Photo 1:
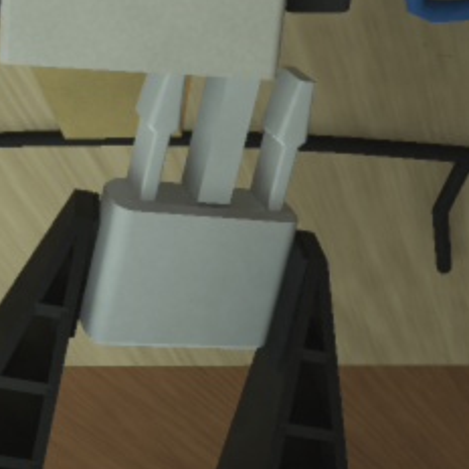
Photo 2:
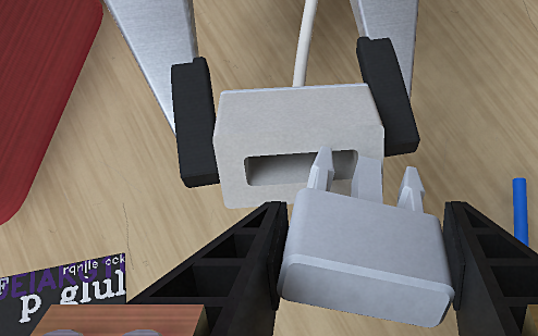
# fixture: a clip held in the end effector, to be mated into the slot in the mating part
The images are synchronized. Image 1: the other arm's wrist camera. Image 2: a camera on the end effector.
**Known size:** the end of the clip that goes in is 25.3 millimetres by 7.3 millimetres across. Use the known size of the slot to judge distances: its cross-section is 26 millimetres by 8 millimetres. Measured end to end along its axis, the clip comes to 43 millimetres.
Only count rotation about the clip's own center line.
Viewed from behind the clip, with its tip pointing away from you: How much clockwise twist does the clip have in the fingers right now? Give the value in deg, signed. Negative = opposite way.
+15
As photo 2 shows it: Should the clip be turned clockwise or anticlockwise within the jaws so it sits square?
anticlockwise
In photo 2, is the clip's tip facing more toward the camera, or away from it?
away
